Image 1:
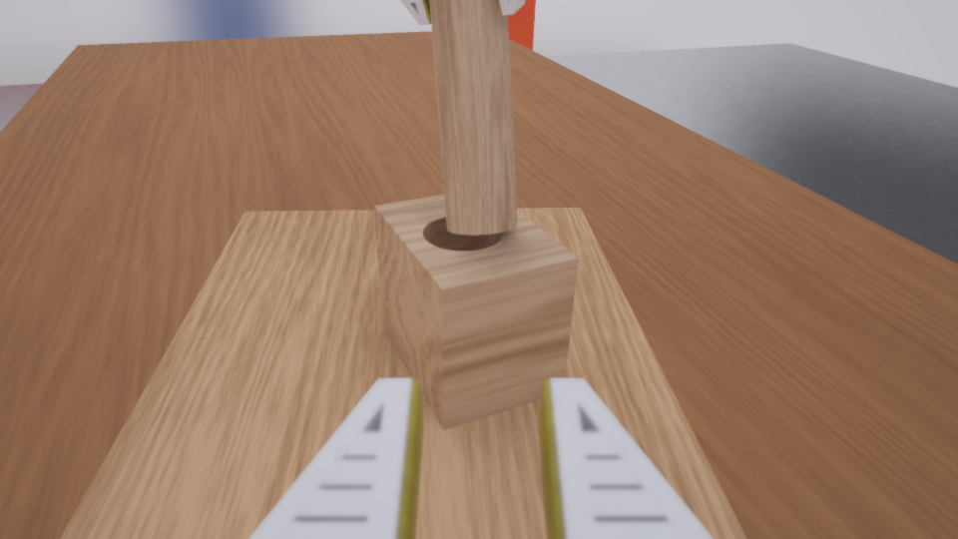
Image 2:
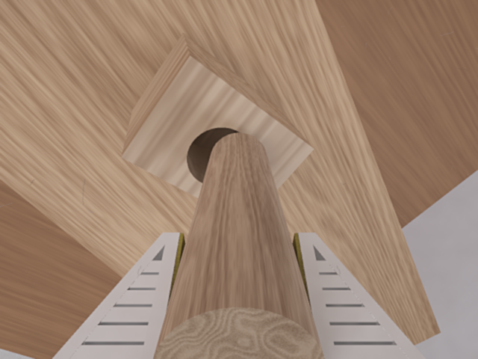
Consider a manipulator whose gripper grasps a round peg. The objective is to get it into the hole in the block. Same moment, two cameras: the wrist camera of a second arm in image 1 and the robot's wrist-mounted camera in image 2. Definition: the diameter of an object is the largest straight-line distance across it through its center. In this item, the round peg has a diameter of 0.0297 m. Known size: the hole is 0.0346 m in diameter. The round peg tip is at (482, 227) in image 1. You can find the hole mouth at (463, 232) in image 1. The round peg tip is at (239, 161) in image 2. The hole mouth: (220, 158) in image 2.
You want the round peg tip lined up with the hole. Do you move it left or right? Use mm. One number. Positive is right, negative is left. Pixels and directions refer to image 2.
-8.7
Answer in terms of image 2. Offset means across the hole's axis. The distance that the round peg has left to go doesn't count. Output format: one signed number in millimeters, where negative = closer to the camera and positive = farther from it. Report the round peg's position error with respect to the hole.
2.7
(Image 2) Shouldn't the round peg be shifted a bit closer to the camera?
Yes
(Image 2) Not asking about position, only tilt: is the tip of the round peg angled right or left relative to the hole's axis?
right
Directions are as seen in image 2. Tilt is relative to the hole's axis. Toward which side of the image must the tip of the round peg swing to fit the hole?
Left
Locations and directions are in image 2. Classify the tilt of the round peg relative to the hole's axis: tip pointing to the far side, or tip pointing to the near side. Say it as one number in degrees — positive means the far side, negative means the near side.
14
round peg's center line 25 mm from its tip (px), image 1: (478, 167)
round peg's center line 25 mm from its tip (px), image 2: (239, 178)
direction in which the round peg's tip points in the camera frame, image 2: [0.00, -0.35, 0.94]
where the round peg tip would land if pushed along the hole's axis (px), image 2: (237, 157)
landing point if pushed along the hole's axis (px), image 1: (482, 236)
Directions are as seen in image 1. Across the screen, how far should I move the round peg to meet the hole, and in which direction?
8.1 mm to the left
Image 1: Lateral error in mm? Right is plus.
8.1 mm
